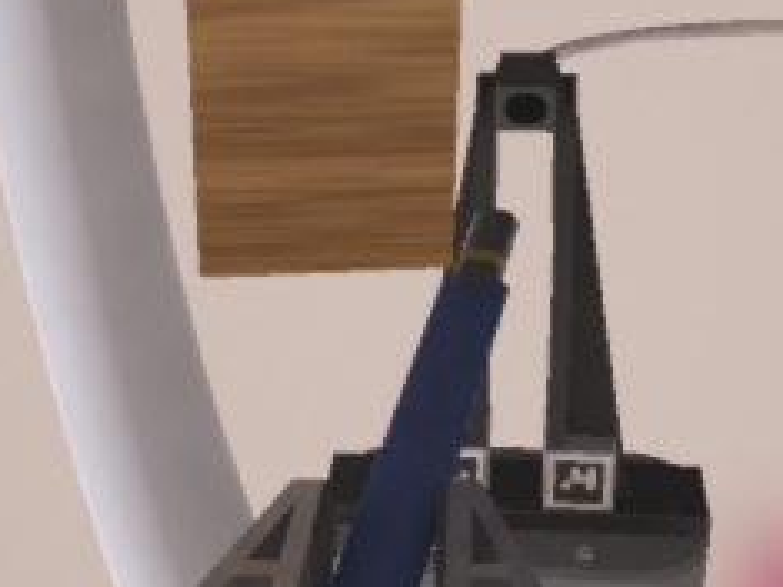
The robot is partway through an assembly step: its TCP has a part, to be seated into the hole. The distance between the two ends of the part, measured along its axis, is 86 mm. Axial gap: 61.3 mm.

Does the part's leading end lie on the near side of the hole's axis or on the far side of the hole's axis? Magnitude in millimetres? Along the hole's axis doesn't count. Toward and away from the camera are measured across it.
1.0 mm to the near side
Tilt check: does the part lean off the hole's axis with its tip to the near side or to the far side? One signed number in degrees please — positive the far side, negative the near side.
-14.1
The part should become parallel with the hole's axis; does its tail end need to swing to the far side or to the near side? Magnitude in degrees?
14.1° to the near side
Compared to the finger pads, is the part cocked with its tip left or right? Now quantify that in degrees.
12.0° right
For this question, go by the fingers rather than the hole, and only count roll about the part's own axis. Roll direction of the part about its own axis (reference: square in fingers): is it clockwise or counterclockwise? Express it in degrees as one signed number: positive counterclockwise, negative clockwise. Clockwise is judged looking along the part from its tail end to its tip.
6.9
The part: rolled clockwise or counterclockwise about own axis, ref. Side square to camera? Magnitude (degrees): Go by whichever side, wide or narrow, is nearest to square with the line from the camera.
20.2° counterclockwise
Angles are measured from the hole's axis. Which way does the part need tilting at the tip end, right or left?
Left
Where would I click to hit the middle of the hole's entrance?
(526, 109)
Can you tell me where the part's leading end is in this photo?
(496, 222)
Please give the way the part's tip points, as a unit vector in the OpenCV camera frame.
[0.22, -0.62, 0.75]
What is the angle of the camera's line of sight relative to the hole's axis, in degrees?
18.9
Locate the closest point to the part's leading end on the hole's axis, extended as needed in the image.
(522, 228)
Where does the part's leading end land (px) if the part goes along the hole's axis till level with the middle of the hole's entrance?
(505, 103)
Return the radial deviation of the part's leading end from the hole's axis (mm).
4.4
